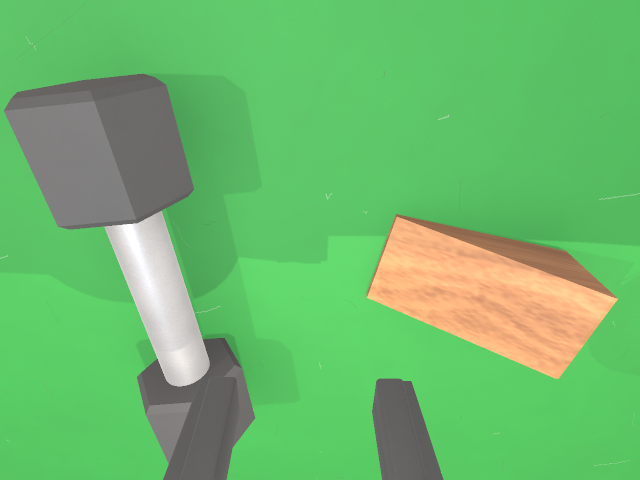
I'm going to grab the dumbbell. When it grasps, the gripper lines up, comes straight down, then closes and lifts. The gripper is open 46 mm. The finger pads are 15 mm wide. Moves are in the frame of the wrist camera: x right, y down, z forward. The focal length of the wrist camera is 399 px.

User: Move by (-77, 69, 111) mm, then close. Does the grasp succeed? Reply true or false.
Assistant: false
